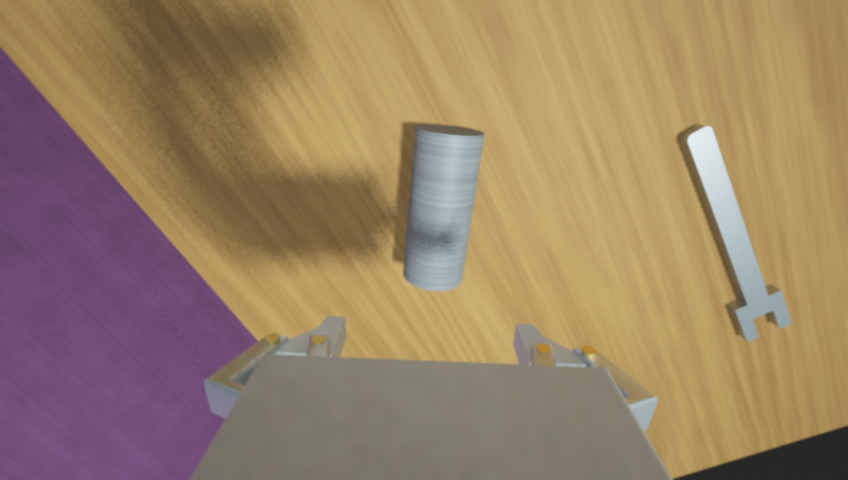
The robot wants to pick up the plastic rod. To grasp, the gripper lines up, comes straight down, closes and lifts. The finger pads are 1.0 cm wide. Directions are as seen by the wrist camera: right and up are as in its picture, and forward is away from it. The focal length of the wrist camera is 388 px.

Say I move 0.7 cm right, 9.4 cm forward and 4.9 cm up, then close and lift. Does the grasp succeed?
No.

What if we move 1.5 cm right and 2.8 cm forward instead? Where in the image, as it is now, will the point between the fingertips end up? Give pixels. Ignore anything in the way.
(463, 316)

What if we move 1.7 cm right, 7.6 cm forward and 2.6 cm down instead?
(457, 345)
